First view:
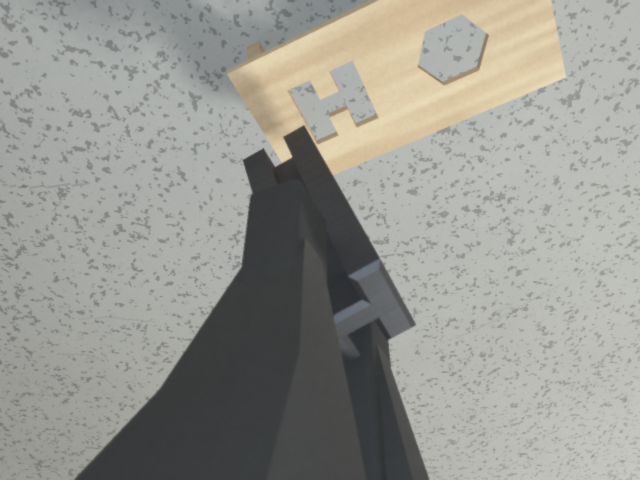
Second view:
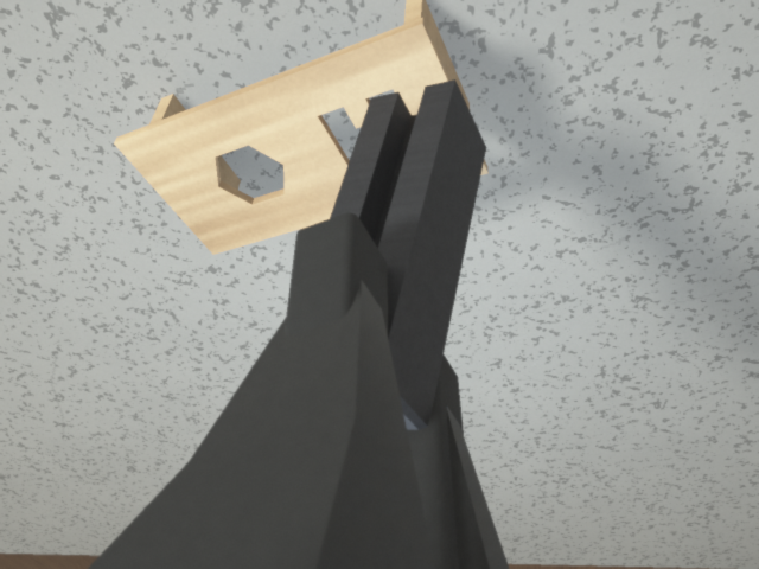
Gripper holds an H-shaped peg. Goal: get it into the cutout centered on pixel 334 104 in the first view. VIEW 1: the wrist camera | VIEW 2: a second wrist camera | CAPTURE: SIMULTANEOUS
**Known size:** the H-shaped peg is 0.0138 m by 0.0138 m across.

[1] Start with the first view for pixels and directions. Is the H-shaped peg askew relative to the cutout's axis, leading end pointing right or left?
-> Left
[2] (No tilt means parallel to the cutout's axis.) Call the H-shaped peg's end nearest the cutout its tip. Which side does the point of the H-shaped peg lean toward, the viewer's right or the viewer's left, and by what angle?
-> The viewer's left, 10°
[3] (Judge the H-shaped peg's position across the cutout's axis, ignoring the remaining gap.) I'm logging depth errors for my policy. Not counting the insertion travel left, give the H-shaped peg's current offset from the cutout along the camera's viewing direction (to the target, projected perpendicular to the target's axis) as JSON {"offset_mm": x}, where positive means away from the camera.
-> {"offset_mm": 8.6}
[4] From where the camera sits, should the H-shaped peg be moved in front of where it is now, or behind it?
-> in front
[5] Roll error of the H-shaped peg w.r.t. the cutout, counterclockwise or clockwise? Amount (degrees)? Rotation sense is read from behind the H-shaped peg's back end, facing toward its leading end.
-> 0°
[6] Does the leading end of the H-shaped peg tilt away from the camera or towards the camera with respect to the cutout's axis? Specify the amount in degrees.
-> 8° away
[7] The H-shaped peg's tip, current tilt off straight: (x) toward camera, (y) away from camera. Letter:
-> y
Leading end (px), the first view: [288, 168]
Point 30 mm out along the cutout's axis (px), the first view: [350, 194]
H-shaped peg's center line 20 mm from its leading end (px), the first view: [310, 217]
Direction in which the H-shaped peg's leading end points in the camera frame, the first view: [-0.23, -0.53, 0.82]
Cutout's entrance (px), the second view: [372, 135]
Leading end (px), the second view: [430, 119]
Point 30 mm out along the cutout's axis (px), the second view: [356, 262]
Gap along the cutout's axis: 7.9 mm
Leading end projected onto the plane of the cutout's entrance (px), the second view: [431, 89]
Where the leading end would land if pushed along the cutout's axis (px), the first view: [287, 146]
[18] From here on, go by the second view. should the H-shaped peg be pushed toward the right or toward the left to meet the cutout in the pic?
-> toward the left
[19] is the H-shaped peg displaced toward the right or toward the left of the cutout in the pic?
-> toward the right
